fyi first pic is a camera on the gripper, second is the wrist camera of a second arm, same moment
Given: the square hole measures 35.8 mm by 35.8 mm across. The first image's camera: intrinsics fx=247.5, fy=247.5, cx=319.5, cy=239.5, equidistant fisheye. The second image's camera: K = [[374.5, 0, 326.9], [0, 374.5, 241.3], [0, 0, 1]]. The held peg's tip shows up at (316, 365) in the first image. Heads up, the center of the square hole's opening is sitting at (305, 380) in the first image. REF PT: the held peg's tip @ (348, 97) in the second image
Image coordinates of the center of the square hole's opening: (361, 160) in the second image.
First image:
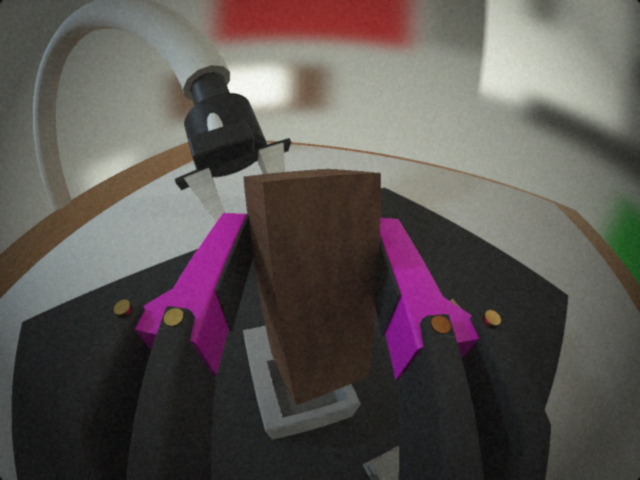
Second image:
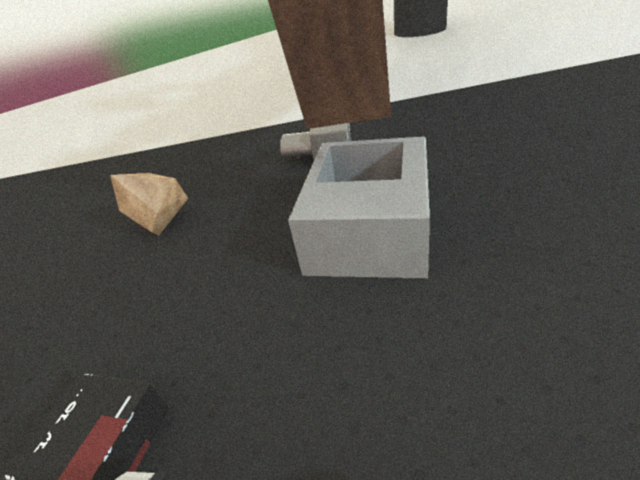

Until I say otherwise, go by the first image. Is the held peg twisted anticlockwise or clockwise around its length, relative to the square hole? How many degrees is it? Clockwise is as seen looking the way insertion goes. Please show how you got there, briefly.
Across its lower end, its midline runs from (282, 377) to (349, 353)
Matched to the square hole, that would run from (280, 374) to (350, 355)
So it's rolled about 6° anticlockwise
Final answer: 6° anticlockwise
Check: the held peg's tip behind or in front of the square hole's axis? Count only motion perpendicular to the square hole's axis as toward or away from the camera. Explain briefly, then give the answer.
The first image: lower end at (316, 365), square hole at (305, 380)
The second image: lower end at (348, 97), square hole at (361, 160)
Let g be the gap along the axis, d the offset away from the first image's camera, and s the offset to the right in the first image
s ≈ 5.4 mm
In the first image it looks 7.1 mm out along the axis: 0.38 g + 0.92 d - 0.05 s = 7.1
In the second image it looks 26.5 mm out along the axis: 0.9 g - 0.39 d + 0.22 s = 26.5
Solving: g = 26.8 mm, d = -3.1 mm
Final answer: In front
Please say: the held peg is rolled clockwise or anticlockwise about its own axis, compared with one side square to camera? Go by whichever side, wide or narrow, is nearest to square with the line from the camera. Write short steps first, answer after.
Across its lower end, its midline runs from (282, 377) to (349, 353)
Square to the camera, that would run from (280, 367) to (353, 361)
So it's rolled about 21° anticlockwise
Final answer: Anticlockwise
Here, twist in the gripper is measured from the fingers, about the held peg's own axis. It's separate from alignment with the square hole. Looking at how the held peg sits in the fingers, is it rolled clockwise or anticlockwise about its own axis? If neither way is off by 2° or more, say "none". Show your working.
Across its lower end, its midline runs from (282, 377) to (349, 353)
Square in the fingers, that would run from (280, 366) to (353, 362)
So it's rolled about 24° anticlockwise
Final answer: Anticlockwise
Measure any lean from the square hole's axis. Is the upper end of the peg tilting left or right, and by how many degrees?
Left, 5 degrees
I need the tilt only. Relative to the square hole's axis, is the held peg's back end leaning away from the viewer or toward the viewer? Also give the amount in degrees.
16° away
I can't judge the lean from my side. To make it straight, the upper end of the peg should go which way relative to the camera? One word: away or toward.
toward
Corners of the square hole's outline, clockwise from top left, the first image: (266, 360), (324, 346), (348, 398), (282, 417)
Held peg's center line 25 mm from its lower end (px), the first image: (313, 323)
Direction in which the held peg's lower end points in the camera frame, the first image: [0.04, 0.94, 0.33]
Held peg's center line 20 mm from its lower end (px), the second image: (339, 50)
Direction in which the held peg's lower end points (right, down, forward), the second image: [0.20, 0.56, 0.80]
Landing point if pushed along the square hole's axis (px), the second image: (354, 156)
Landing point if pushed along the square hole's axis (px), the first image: (315, 385)
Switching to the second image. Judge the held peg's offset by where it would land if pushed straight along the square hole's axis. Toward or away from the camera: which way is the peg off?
Away from the camera
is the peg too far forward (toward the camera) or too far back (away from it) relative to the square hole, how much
too far back, 5.4 mm
